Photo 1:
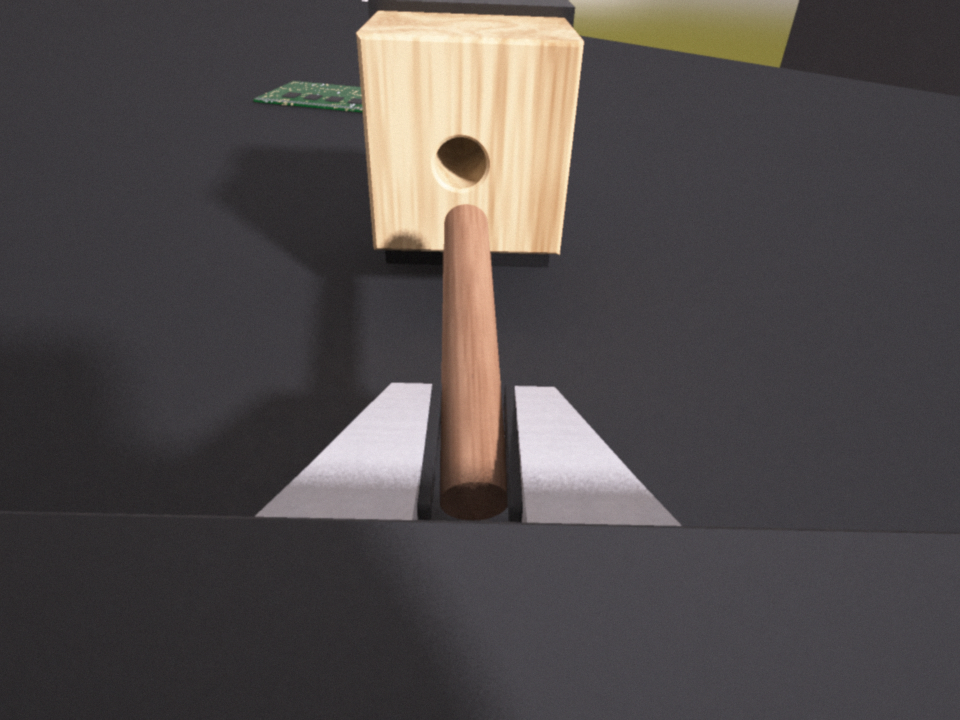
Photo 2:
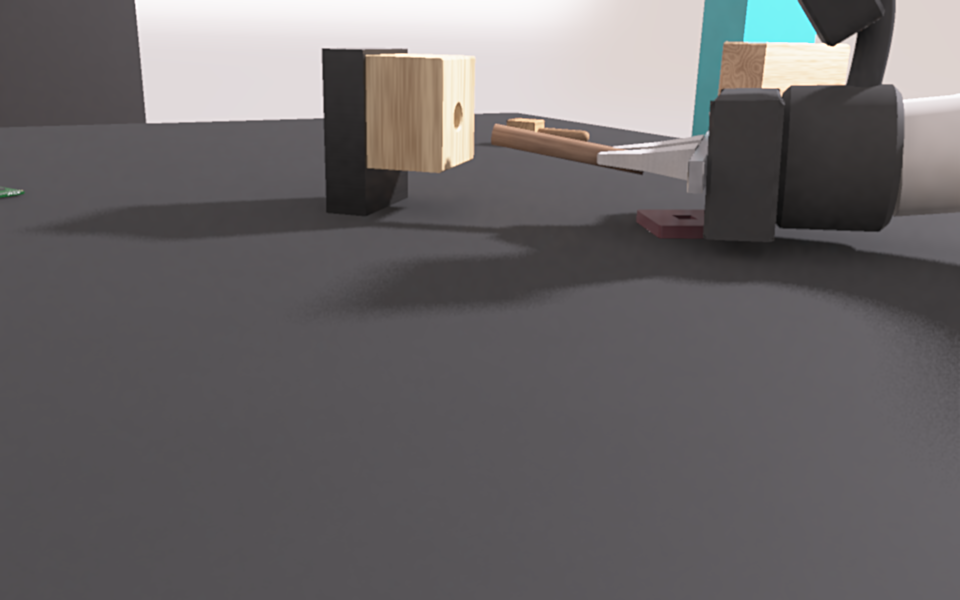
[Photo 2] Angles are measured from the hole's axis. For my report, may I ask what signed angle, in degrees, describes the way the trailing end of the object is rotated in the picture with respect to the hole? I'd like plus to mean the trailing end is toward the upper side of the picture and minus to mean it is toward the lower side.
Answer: -8°
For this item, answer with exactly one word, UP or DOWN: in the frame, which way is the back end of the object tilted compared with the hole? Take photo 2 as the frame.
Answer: DOWN
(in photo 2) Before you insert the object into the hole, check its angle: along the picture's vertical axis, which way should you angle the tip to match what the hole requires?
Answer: Down
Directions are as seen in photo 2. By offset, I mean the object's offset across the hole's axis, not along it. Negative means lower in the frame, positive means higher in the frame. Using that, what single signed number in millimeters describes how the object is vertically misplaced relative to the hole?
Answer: -7.3 mm
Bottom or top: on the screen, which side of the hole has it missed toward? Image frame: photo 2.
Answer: bottom
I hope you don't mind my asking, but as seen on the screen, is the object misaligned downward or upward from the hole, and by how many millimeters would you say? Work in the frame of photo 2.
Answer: Downward, 7.3 mm
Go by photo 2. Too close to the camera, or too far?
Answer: Too far.
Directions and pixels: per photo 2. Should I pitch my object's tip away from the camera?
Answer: Yes.
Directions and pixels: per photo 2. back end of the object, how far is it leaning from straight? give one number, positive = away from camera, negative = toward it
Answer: +3°
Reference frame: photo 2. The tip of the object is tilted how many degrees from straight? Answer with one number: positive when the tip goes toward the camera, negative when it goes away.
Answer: +3°
